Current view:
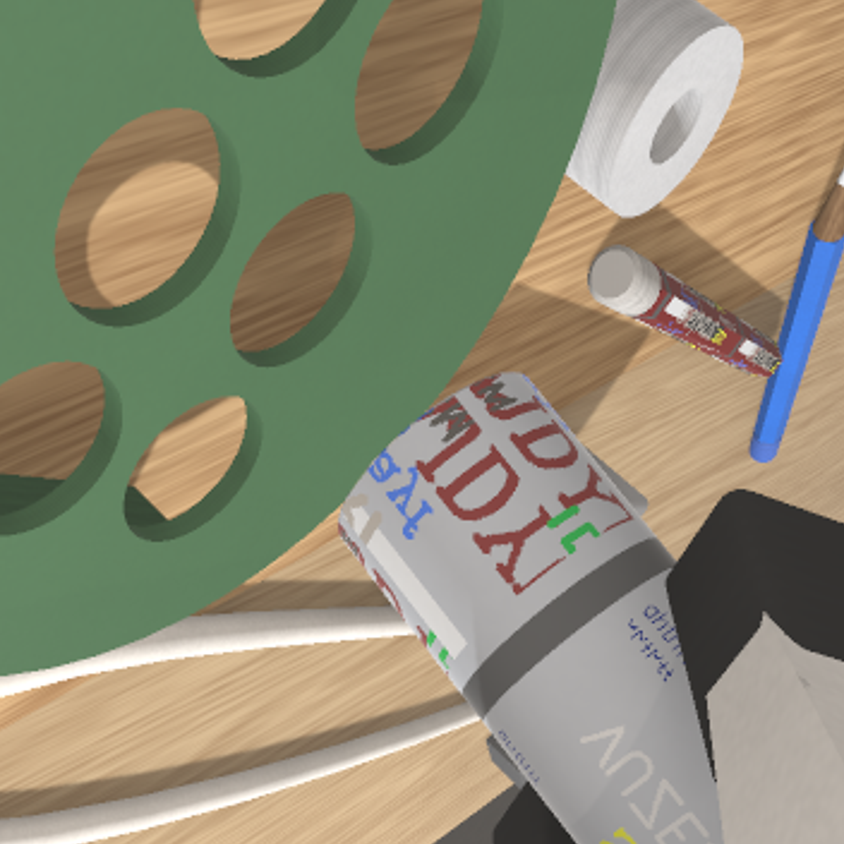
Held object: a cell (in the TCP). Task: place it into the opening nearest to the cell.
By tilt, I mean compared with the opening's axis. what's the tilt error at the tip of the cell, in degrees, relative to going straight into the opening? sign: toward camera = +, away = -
+6°

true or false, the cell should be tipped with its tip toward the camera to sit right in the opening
false

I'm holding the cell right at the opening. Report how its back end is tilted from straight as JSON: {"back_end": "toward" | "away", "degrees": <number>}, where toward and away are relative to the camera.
{"back_end": "away", "degrees": 6}

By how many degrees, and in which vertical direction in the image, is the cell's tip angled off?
10° up

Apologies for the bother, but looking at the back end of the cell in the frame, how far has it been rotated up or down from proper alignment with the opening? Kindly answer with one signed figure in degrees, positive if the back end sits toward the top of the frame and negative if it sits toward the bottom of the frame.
-10°

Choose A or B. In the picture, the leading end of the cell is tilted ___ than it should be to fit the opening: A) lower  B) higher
B

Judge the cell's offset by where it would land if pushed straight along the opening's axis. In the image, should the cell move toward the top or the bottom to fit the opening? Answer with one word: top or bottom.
bottom

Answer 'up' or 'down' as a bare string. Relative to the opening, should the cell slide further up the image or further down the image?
down
